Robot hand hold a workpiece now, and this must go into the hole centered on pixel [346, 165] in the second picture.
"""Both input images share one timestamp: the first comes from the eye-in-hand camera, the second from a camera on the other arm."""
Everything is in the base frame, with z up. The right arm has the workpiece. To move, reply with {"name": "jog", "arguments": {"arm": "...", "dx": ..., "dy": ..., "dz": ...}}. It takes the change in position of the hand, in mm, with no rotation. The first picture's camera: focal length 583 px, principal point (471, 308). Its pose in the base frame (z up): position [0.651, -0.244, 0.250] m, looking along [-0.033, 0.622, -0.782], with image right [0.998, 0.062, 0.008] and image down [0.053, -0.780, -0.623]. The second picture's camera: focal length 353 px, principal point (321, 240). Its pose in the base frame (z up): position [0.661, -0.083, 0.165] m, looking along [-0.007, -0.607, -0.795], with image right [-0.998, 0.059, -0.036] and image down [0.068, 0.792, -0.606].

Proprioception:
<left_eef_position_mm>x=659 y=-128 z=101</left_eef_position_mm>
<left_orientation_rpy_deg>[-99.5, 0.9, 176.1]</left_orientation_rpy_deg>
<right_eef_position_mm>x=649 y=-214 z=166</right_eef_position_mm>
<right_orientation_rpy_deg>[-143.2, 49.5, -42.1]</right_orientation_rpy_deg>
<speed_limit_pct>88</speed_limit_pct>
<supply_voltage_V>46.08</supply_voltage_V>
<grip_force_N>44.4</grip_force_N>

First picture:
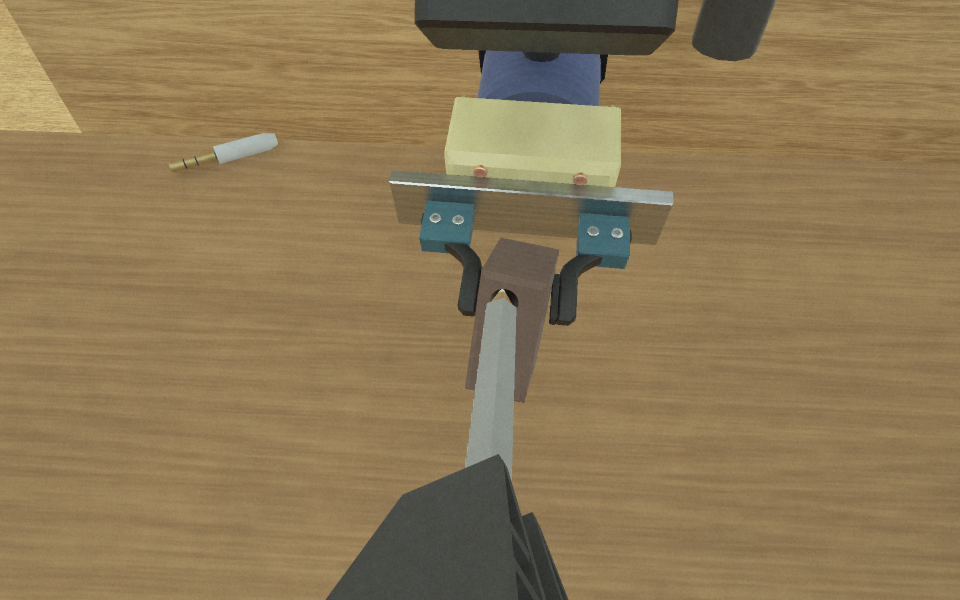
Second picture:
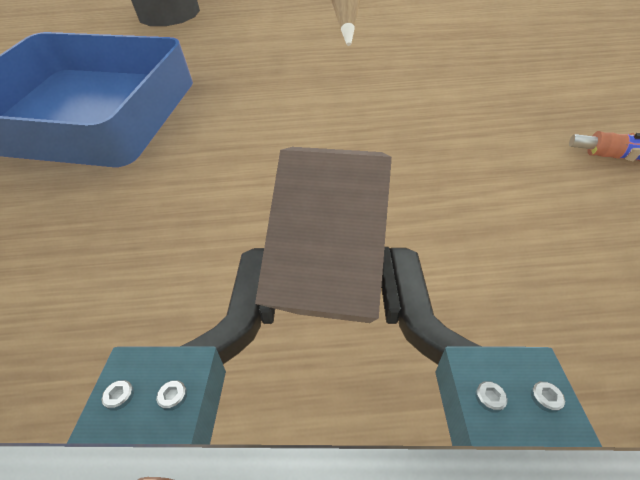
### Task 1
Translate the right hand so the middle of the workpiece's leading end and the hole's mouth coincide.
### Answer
{"name": "jog", "arguments": {"arm": "right", "dx": 1, "dy": 11, "dz": -18}}
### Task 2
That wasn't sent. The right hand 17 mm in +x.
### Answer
{"name": "jog", "arguments": {"arm": "right", "dx": 17, "dy": 0, "dz": 0}}
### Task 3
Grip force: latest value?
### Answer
44.4 N
